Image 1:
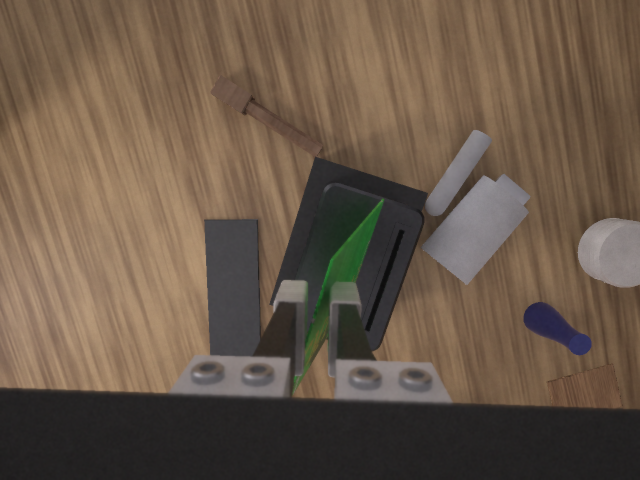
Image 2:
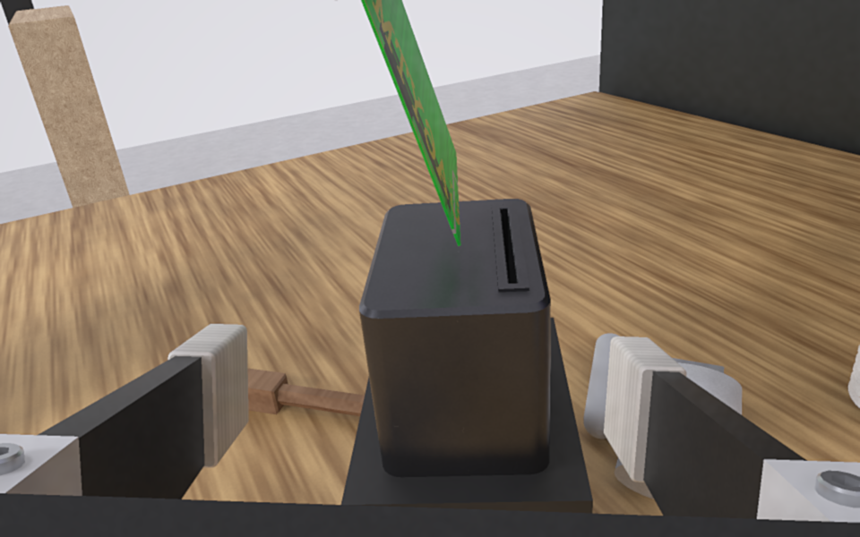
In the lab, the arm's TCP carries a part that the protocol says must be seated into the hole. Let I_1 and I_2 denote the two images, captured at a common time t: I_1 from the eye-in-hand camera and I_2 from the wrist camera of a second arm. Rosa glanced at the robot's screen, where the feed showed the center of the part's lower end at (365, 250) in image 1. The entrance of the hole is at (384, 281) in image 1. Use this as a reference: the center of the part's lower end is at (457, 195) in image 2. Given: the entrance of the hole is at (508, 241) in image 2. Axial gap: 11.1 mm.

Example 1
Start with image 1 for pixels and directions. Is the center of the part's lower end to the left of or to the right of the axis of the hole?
Left
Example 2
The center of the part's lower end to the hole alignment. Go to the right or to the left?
Right
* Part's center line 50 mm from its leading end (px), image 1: (338, 290)
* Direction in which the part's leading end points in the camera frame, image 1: [0.30, -0.28, 0.91]
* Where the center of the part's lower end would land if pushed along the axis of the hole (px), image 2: (459, 225)
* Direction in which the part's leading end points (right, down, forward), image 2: [0.32, 0.72, 0.62]
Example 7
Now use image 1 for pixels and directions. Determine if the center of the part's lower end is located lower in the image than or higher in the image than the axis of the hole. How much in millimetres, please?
Higher, 18.2 mm
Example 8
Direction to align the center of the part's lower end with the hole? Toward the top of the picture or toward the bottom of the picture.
Down
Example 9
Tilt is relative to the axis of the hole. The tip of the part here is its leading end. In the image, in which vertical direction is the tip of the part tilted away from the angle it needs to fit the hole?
Up
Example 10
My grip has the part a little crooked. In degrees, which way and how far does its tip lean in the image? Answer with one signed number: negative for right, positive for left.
-17°
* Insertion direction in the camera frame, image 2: [0.08, 0.88, 0.46]
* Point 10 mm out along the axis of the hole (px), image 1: (387, 286)
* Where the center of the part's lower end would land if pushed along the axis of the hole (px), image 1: (363, 246)
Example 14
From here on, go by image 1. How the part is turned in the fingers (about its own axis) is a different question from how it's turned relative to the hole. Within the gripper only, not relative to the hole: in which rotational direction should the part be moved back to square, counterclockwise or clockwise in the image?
Counterclockwise
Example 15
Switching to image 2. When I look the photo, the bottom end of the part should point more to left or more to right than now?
left
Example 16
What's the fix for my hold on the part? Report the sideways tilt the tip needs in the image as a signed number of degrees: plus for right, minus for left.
-13°
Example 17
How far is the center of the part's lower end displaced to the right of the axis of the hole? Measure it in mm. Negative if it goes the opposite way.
-15.9
